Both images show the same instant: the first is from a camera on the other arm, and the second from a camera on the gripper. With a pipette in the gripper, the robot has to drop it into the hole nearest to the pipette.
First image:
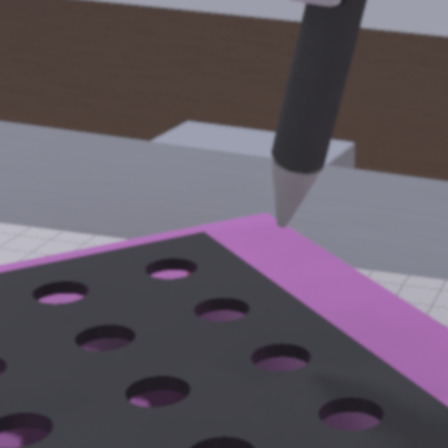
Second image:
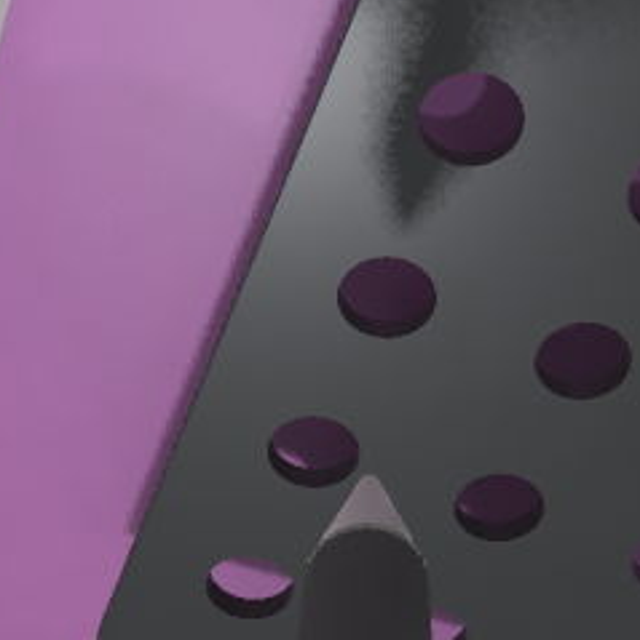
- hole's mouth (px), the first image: x=281, y=357
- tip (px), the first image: x=281, y=224
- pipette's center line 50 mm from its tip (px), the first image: x=332, y=17
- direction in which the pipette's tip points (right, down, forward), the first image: [-0.26, 0.85, 0.45]
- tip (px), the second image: x=369, y=484
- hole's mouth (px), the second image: x=386, y=298
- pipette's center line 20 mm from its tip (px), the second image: x=365, y=605
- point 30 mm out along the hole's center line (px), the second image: x=383, y=467
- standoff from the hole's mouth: 31.4 mm
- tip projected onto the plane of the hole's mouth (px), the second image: x=375, y=304
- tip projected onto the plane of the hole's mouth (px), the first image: x=281, y=353
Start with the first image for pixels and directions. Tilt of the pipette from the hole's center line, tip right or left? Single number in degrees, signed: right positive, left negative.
-12
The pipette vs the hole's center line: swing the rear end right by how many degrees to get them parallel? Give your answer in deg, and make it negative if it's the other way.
-12
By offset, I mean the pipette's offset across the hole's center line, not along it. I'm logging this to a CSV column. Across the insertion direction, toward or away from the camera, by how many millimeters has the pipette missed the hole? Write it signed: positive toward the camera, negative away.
-1.9
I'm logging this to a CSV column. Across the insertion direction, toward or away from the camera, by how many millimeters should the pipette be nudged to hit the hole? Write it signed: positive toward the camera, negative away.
1.9
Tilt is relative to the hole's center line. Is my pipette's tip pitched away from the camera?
Yes.
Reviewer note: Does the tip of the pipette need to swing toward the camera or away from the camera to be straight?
The tip needs to swing 11° toward the camera.
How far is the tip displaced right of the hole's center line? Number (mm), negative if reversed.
0.1
